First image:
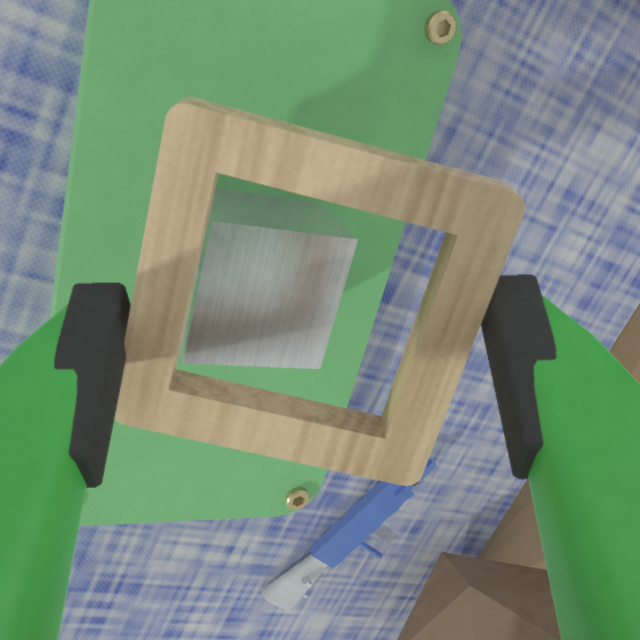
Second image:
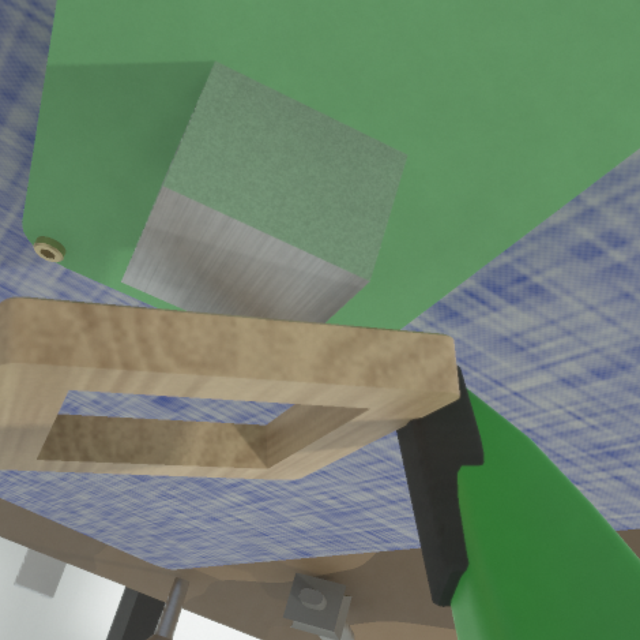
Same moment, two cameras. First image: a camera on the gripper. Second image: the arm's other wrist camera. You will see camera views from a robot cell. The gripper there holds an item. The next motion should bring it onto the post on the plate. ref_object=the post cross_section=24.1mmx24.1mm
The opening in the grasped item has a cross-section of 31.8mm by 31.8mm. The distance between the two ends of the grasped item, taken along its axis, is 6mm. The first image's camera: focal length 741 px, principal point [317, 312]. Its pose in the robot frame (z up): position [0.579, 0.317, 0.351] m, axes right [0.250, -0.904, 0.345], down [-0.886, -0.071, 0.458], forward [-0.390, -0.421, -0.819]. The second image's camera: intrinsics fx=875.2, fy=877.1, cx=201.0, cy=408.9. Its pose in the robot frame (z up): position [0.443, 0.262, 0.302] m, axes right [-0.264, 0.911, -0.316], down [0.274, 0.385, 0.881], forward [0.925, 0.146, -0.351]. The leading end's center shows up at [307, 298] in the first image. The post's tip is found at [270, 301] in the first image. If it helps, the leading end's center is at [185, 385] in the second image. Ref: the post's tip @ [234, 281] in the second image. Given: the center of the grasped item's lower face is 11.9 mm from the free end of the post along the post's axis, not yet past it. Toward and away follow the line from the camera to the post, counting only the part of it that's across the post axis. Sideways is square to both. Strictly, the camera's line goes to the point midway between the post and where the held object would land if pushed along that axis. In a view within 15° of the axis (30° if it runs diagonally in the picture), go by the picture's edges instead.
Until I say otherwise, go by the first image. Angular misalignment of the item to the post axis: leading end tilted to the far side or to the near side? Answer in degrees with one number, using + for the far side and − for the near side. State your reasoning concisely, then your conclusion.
Leading end at [307, 298]
10 mm back along its center line: [307, 327]
If it were straight, that would be at [332, 331]
The difference has a component of 15.7 px to the near side
At about 6.18 px/mm, that's 15.7 / 6.18 = 2.5 mm
Its back end leans asin(2.5 / 10) = 14° that way, so its leading end points to the far side
Final answer: 14
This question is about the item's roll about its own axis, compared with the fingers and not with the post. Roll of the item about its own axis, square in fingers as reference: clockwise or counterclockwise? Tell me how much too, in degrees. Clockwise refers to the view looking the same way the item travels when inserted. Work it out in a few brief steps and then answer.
Across its leading end, its midline runs from [146, 259] to [460, 335]
Square in the fingers, that would run from [144, 301] to [469, 295]
So it's rolled about 16° clockwise
Final answer: 16 degrees clockwise
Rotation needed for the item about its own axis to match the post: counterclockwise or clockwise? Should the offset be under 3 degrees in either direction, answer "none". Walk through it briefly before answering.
Across its leading end, its midline runs from [146, 259] to [460, 335]
Matched to the post, that would run from [145, 260] to [460, 334]
So it's rolled about 1° clockwise
Final answer: none
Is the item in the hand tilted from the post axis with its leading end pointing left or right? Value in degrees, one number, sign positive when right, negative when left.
14
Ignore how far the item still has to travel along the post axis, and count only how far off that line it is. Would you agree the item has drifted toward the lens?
Yes
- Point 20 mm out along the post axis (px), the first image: [313, 366]
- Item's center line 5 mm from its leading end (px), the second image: [186, 426]
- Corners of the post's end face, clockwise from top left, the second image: [163, 186], [370, 281], [289, 356], [121, 281]
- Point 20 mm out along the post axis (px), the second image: [178, 433]
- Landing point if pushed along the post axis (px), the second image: [216, 301]
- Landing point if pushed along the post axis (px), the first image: [281, 264]
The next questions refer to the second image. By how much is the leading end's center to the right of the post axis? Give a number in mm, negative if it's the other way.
-1.1
